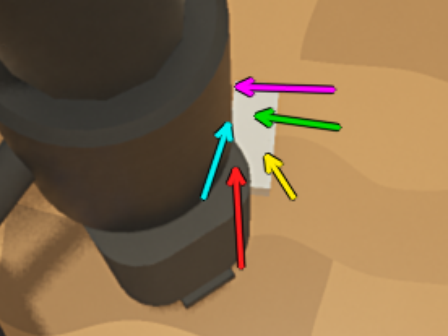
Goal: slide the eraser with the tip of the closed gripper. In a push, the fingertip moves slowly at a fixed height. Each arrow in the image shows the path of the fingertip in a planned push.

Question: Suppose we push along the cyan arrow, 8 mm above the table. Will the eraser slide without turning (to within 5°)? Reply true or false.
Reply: true
